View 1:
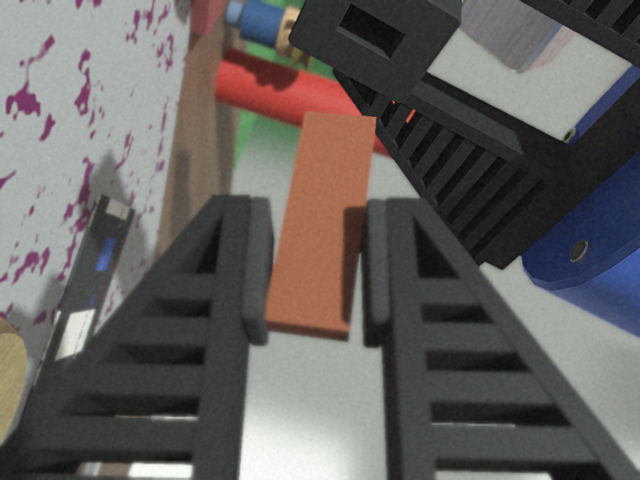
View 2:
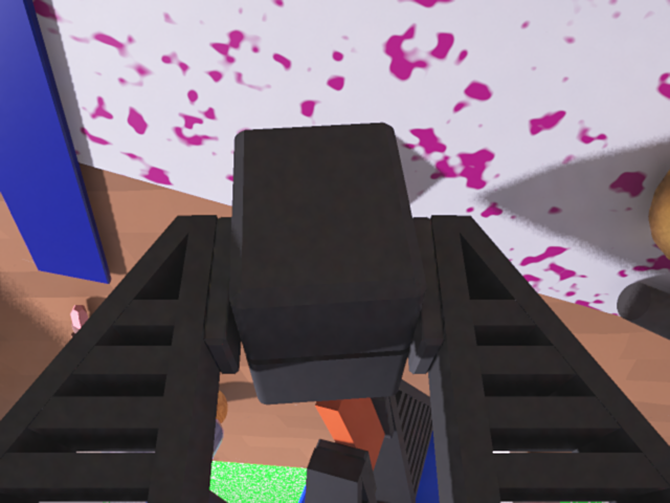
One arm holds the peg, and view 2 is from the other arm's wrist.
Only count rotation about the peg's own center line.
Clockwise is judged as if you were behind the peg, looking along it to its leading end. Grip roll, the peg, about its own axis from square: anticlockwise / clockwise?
anticlockwise
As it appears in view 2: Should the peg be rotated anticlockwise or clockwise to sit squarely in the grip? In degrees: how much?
anticlockwise, 3°
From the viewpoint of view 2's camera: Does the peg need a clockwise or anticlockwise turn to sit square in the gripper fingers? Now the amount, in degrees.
anticlockwise, 3°
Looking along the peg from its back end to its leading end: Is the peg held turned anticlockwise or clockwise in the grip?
anticlockwise
